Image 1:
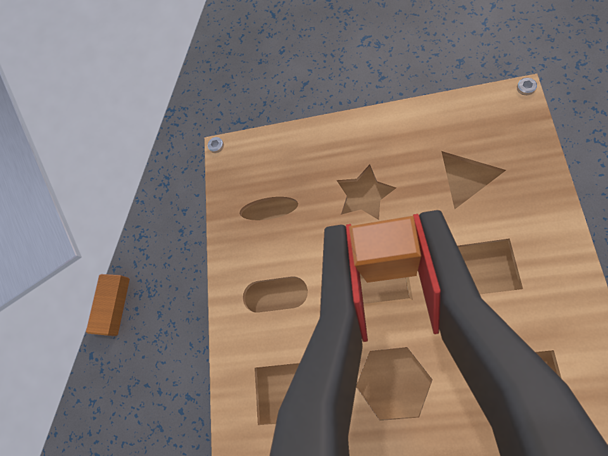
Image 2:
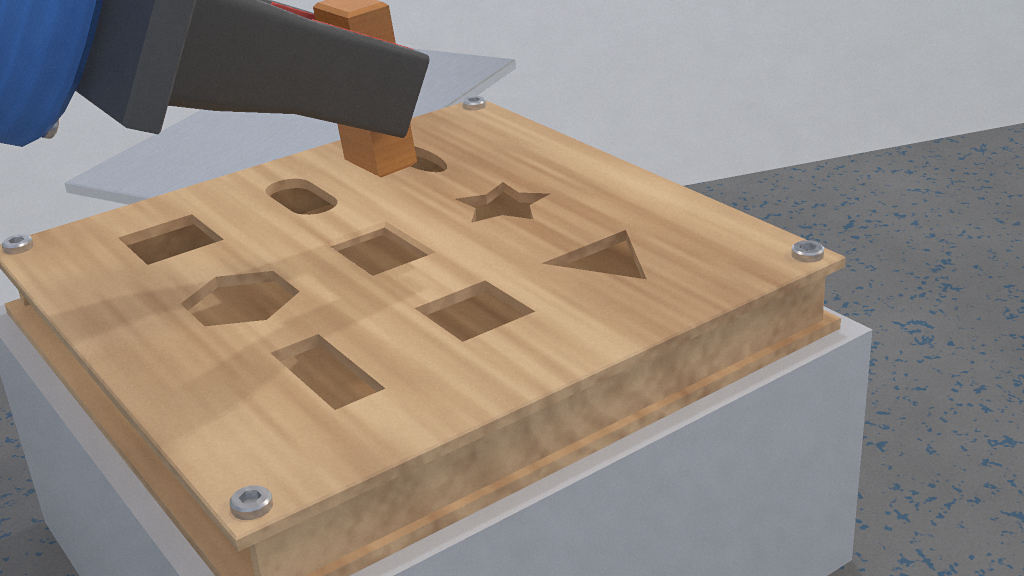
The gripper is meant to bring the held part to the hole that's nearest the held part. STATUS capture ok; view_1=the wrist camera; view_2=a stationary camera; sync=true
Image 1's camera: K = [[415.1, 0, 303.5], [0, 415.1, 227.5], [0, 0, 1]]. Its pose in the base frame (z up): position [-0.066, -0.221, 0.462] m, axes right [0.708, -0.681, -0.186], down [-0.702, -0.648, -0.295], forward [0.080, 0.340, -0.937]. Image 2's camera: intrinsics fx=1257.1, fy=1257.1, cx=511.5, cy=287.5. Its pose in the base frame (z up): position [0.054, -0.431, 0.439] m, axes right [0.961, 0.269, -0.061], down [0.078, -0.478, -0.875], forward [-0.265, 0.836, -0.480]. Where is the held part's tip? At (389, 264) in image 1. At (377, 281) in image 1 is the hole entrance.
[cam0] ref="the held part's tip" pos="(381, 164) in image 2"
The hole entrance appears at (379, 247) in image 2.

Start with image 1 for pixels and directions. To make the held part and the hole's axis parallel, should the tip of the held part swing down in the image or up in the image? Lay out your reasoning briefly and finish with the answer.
Tip at (389, 264)
30 mm back along its center line: (384, 244)
If it were straight, that would be at (389, 237)
The difference has a component of 6.8 px down in the image
At about 4.1 px/mm, that's 6.8 / 4.1 = 1.7 mm
Its top leans asin(1.7 / 30) = 3° that way, so its tip points up in the image
Final answer: Down
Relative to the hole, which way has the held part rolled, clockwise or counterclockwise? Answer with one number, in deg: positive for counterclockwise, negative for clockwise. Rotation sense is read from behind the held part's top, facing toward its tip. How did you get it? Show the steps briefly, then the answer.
Across its tip, its midline runs from (367, 267) to (410, 261)
Matched to the hole, that would run from (367, 267) to (410, 261)
So it's rolled about 0°
Final answer: 0
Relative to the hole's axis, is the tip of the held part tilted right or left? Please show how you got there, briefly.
Tip at (389, 264)
30 mm back along its center line: (384, 244)
If it were straight, that would be at (389, 237)
The difference has a component of 5.5 px left
At about 4.33 px/mm, that's 5.5 / 4.33 = 1.3 mm
Its top leans asin(1.3 / 30) = 2° that way, so its tip points right
Final answer: Right
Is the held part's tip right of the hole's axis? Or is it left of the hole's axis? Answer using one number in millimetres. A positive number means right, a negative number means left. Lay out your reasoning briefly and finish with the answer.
Tip at (389, 264), hole at (377, 281)
Gap along the axis ≈ 21.0 mm
Pushed straight in, it lands at (388, 277)
Its miss has a component of 11.0 px right
Scale that way ≈ 2.9 px/mm
Offset = 11.0 / 2.9 = 3.8 mm
Final answer: 3.8
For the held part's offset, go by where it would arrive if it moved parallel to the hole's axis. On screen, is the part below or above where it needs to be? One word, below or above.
above
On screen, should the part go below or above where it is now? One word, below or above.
below
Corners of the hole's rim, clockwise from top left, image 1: (347, 265), (402, 257), (409, 297), (352, 304)
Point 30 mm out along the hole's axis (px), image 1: (375, 262)
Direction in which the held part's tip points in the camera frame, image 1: [0.23, 0.24, 0.94]
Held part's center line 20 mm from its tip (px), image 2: (363, 74)
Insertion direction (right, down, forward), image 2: [0.06, 0.88, 0.48]
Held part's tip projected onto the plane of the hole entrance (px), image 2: (391, 252)
